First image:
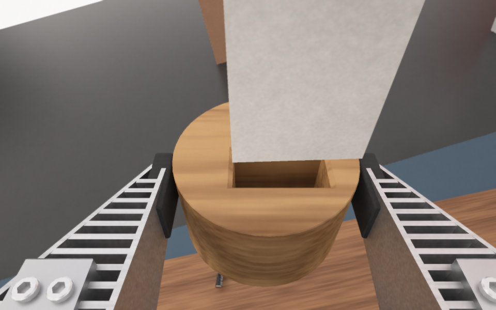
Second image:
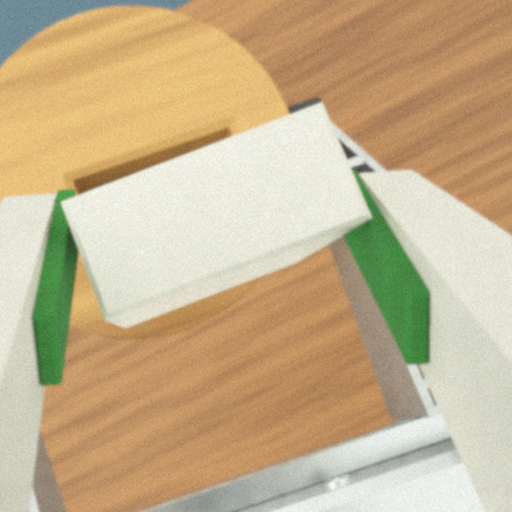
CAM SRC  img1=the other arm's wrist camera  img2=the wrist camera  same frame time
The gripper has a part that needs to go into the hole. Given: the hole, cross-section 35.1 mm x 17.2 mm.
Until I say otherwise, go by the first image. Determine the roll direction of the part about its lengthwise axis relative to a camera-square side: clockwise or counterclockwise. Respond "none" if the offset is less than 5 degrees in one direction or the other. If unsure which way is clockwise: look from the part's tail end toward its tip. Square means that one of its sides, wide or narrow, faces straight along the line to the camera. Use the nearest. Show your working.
Across its tip, its midline runs from (234, 143) to (351, 140)
Square to the camera, that would run from (236, 133) to (353, 150)
So it's rolled about 14° counterclockwise
Answer: Counterclockwise
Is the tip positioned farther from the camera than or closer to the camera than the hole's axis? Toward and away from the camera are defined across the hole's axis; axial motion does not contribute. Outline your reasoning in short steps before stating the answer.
Tip at (293, 141), hole at (280, 166)
Gap along the axis ≈ 30.0 mm
Pushed straight in, it lands at (283, 205)
Its miss has a component of 38.4 px closer to the camera
Scale that way ≈ 2.25 px/mm
Offset = 38.4 / 2.25 = 17.1 mm
Answer: Closer
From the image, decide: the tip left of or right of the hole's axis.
Right
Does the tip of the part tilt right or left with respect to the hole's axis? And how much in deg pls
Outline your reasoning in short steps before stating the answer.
Tip at (293, 141)
30 mm back along its center line: (309, 32)
If it were straight, that would be at (309, 31)
The difference has a component of 0.1 px right
At about 5.21 px/mm, that's 0.1 / 5.21 = 0.0 mm
Its tail end leans asin(0.0 / 30) = 0° that way
Answer: 0 degrees
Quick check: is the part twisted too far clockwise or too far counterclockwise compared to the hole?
counterclockwise
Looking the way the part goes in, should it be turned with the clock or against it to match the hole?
With it
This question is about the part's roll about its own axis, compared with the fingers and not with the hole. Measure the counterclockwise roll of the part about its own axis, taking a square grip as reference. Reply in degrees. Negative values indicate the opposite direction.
+17
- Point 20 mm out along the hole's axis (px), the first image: (284, 126)
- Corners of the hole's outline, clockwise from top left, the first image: (233, 149), (323, 149), (331, 184), (232, 184)
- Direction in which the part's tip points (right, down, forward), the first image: [0.00, 0.68, 0.74]
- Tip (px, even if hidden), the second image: (196, 257)
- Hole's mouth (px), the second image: (164, 190)
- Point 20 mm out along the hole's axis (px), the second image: (164, 175)
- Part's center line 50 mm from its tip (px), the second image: (208, 226)
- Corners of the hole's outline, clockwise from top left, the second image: (71, 178), (229, 125), (257, 202), (97, 256)
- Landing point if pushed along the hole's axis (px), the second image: (191, 269)
